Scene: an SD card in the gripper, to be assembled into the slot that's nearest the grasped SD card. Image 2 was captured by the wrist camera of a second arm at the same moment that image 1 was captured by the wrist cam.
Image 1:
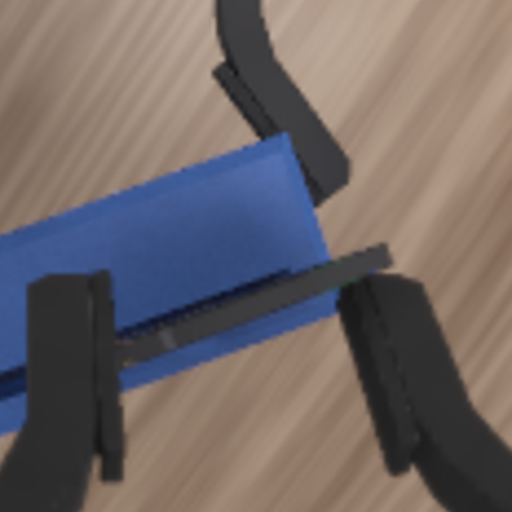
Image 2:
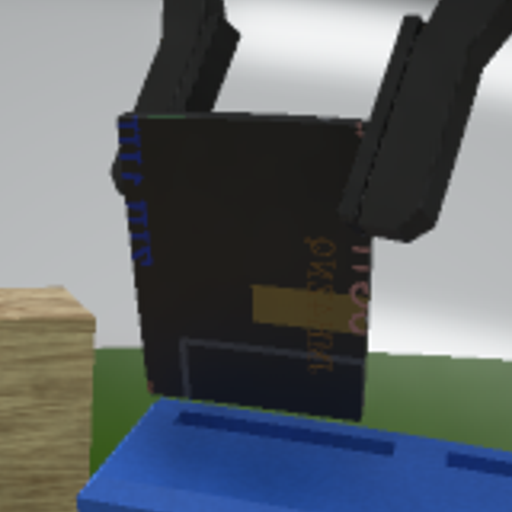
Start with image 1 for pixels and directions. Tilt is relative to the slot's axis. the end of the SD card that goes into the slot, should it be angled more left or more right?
left
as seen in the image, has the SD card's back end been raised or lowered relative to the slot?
it's been raised.
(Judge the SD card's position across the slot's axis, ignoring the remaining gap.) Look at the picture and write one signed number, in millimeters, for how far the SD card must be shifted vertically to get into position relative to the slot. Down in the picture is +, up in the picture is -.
+1.1 mm
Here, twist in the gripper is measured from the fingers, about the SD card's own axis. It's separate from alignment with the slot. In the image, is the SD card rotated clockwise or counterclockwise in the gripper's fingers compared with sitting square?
counterclockwise
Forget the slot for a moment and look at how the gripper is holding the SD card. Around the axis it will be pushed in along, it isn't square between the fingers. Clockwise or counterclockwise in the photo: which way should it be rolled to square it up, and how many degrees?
clockwise, 20 degrees
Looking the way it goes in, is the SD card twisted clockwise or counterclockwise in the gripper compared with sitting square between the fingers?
It's twisted counterclockwise in the gripper.
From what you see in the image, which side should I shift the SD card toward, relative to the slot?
The left
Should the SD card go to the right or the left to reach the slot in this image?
The left
